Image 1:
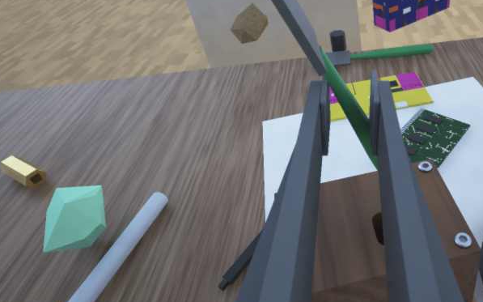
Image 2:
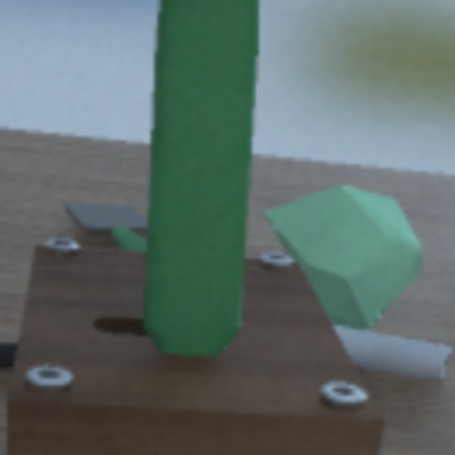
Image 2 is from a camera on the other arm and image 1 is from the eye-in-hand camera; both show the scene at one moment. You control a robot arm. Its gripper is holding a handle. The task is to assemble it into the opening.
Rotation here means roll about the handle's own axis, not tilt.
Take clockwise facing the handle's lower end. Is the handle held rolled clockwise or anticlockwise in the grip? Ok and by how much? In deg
Clockwise, 13°

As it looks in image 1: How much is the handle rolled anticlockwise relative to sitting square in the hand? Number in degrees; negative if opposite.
13

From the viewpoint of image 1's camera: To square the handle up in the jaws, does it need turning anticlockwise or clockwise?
Clockwise

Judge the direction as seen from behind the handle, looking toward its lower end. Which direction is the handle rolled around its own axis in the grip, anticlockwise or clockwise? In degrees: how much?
Anticlockwise, 13°
